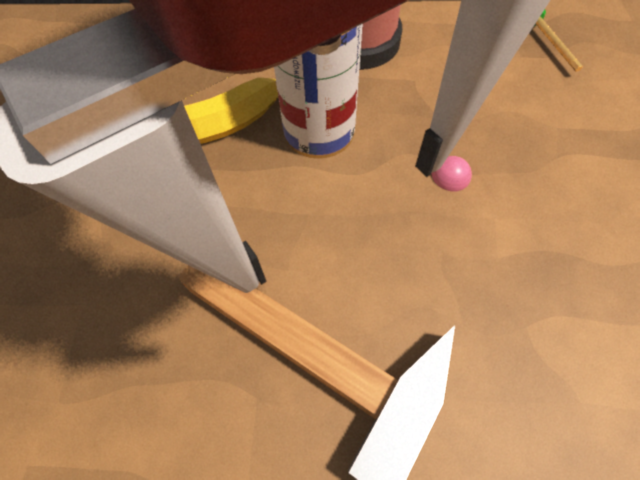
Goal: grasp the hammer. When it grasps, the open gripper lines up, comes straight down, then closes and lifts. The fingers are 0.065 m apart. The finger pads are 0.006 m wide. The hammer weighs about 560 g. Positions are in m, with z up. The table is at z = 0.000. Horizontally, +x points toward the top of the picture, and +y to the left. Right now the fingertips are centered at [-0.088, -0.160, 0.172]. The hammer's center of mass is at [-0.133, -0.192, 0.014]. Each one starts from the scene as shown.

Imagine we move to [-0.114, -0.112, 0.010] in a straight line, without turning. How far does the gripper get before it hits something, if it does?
About 0.161 m

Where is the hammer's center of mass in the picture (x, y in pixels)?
[391, 409]

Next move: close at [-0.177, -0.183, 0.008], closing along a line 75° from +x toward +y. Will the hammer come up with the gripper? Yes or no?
No
